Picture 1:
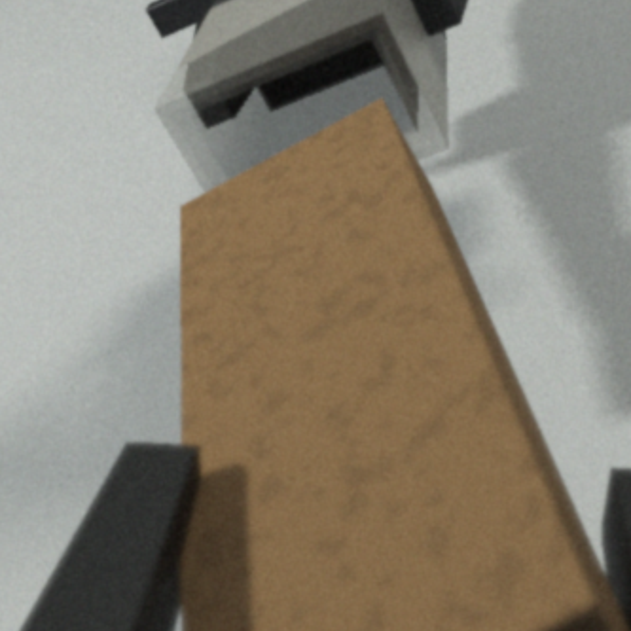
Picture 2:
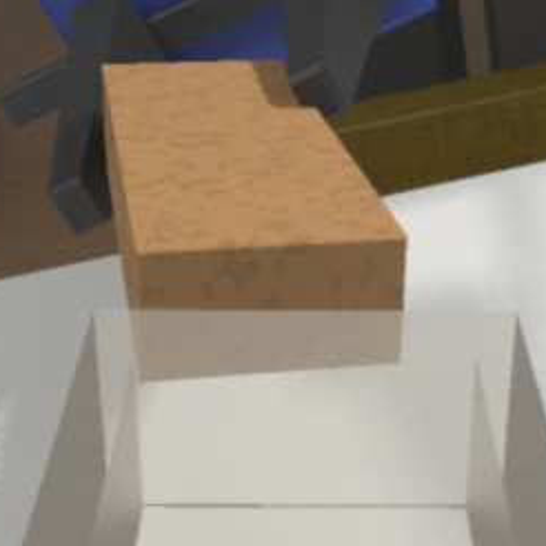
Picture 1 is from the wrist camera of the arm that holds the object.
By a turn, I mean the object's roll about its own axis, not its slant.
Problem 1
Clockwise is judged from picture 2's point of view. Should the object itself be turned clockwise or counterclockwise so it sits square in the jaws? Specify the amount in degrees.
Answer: Counterclockwise, 29 deg
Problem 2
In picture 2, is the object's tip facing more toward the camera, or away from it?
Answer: Toward
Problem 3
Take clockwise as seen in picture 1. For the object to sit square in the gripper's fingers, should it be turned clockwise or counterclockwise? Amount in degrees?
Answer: Clockwise, 29 deg
